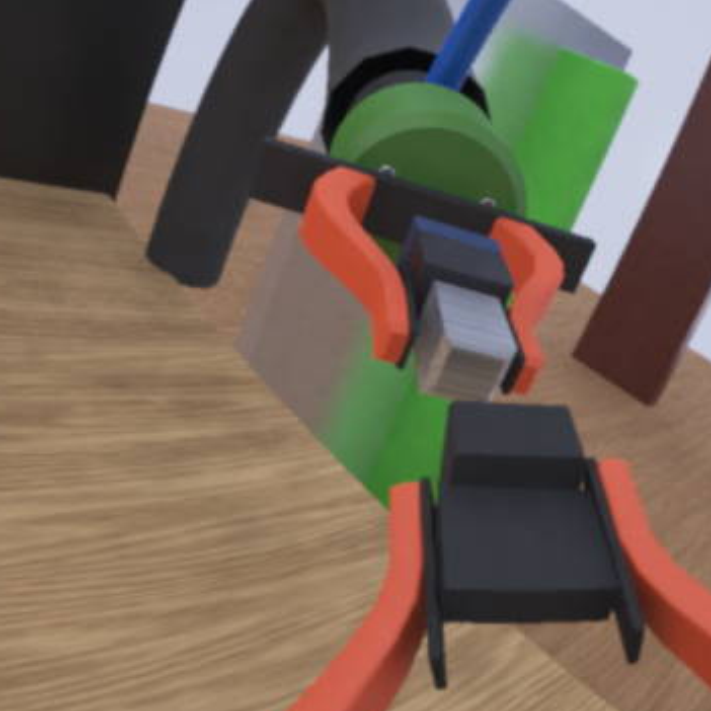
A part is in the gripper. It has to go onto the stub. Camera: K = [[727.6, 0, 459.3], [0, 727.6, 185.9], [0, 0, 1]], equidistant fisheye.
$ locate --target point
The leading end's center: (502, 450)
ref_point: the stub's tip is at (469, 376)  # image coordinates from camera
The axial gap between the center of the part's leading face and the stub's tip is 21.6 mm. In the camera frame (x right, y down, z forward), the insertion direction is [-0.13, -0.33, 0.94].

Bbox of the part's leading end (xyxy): [436, 398, 571, 495]
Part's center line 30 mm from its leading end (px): (523, 571)
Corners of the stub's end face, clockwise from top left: (452, 345), (506, 359), (485, 404), (431, 392)
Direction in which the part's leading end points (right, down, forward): [-0.06, -0.30, 0.95]
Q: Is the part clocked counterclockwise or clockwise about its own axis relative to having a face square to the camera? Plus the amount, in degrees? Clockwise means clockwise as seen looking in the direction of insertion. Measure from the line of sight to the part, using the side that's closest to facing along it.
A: Clockwise, 16°
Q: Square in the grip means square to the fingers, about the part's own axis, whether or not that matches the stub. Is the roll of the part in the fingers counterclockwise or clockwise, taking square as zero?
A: Clockwise
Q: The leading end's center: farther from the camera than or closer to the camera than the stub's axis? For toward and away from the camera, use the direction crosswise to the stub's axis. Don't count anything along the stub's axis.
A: Farther
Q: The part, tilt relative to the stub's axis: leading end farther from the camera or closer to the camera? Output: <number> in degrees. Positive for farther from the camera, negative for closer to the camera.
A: 2
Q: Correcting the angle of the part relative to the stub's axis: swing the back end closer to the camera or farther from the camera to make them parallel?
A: Farther
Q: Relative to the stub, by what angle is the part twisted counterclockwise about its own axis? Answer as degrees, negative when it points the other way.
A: 14
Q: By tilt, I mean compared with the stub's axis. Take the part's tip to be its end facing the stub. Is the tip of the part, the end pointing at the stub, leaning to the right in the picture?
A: Yes
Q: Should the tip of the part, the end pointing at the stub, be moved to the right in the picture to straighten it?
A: No
